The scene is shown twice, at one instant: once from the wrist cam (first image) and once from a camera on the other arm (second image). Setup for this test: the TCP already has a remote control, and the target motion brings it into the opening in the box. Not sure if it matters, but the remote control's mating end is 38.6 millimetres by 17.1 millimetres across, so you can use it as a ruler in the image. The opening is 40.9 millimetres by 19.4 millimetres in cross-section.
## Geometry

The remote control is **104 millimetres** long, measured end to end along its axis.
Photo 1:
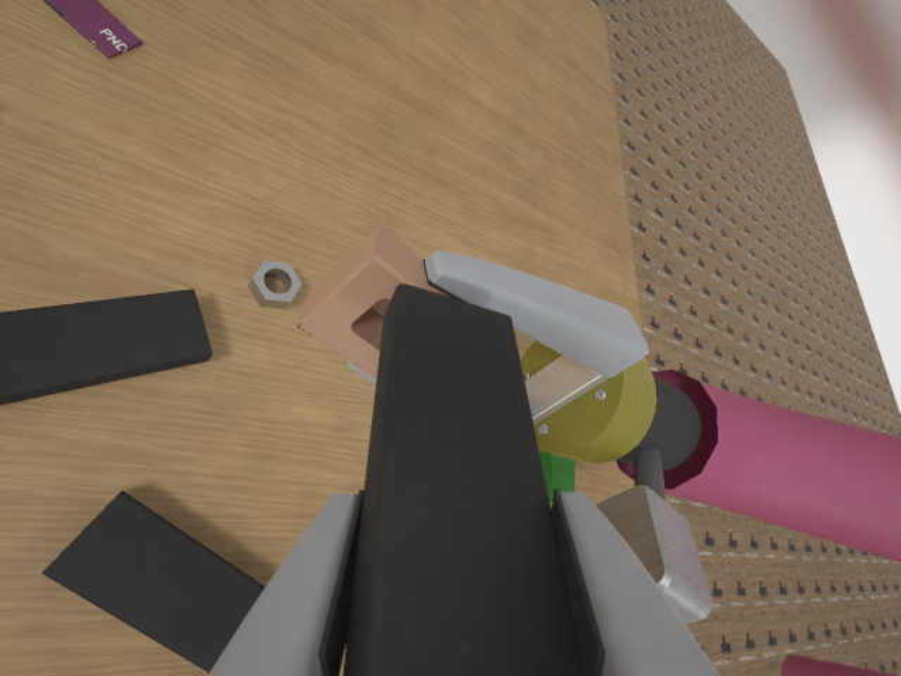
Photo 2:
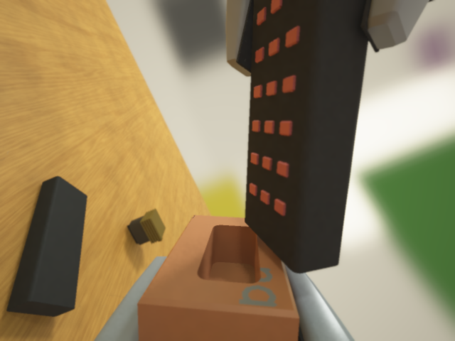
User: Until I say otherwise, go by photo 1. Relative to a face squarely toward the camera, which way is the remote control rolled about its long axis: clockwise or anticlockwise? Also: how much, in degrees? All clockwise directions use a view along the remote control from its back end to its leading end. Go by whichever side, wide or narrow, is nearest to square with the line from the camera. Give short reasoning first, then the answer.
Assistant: Across its leading end, its midline runs from (389, 302) to (502, 335)
Square to the camera, that would run from (387, 322) to (509, 316)
So it's rolled about 24° clockwise
So: 24° clockwise
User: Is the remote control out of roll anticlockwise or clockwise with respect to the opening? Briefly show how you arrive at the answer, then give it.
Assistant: Across its leading end, its midline runs from (389, 302) to (502, 335)
Matched to the opening, that would run from (402, 284) to (487, 350)
So it's rolled about 24° anticlockwise
So: anticlockwise
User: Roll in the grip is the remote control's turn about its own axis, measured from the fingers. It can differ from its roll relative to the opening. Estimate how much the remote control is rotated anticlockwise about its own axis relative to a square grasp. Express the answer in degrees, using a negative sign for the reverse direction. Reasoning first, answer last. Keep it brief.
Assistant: Across its leading end, its midline runs from (389, 302) to (502, 335)
Square in the fingers, that would run from (387, 321) to (509, 317)
So it's rolled about 24° clockwise
So: -24
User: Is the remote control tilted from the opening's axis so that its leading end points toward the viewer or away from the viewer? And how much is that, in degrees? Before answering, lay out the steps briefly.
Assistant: If it were straight, the remote control would be seen about 38° from end-on
It's seen about 40° from end-on
Its back end leans 40 - 38 = 2° away from the viewer, so its leading end points toward the viewer
So: 2° toward
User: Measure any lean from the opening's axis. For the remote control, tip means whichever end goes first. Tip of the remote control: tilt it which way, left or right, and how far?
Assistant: 2° to the right
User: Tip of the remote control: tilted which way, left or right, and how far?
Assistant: 2° to the left
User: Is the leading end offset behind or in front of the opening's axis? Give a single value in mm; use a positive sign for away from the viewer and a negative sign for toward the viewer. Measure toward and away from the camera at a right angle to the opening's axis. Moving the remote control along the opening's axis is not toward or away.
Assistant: -15.3
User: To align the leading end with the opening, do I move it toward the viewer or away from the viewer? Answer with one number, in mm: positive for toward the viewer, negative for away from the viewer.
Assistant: -15.3
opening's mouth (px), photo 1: (411, 345)
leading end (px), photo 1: (448, 319)
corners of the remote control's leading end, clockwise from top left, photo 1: (398, 280), (514, 316), (491, 353), (381, 322)
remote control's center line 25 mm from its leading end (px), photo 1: (450, 377)
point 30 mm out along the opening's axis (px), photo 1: (405, 413)
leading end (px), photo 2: (283, 239)
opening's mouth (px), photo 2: (232, 247)
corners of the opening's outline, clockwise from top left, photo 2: (213, 224), (256, 227), (261, 284), (194, 279)
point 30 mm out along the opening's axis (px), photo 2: (234, 168)
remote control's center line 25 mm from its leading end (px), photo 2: (289, 173)
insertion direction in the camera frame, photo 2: [-0.02, 0.99, 0.15]
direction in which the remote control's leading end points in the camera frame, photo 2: [-0.02, 0.98, 0.20]
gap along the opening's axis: 3.8 mm
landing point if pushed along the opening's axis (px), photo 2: (283, 248)
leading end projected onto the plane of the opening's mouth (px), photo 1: (448, 312)
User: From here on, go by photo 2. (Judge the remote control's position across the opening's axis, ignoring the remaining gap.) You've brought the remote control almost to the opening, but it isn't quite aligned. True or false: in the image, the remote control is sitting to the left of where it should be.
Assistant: False
